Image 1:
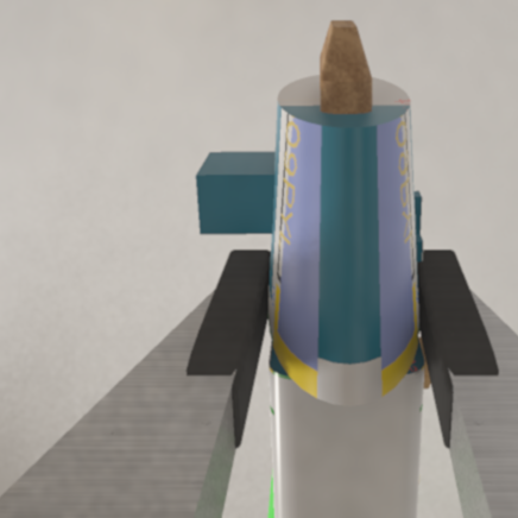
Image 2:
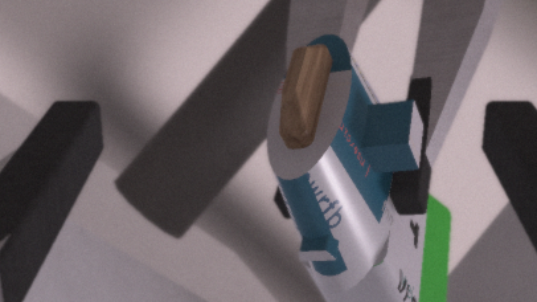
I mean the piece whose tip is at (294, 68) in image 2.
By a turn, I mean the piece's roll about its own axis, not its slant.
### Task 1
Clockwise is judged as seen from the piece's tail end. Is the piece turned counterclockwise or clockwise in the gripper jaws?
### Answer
clockwise
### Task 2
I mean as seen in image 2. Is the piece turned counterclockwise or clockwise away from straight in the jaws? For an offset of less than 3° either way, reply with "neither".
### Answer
neither
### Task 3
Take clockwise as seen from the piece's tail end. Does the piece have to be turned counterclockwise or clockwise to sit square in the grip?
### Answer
counterclockwise
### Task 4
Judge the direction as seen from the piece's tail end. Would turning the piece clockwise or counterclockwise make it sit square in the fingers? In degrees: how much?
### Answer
counterclockwise, 2°
